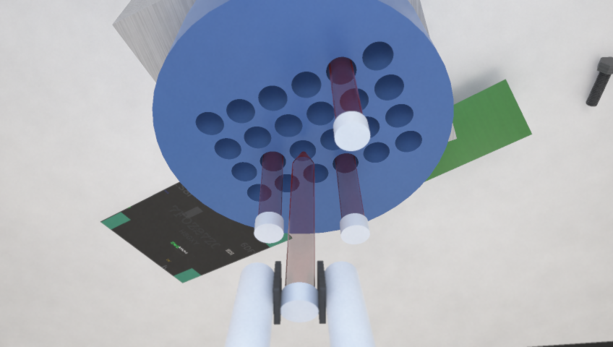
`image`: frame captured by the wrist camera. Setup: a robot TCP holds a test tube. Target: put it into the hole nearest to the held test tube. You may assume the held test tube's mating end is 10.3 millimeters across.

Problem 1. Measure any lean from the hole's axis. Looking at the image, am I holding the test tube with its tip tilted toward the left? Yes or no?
No
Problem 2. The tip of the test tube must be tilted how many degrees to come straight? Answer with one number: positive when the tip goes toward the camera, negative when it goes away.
+2.1°
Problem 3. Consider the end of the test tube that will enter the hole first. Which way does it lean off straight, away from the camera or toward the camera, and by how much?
Away from the camera, 2.1°
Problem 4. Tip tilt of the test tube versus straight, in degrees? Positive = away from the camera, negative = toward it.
+2.1°
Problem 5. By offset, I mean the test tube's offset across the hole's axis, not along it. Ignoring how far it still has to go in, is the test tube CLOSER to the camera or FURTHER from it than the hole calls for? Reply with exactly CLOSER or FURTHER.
CLOSER
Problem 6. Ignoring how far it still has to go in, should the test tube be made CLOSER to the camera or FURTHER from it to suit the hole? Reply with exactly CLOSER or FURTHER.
FURTHER
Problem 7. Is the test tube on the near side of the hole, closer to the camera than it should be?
Yes
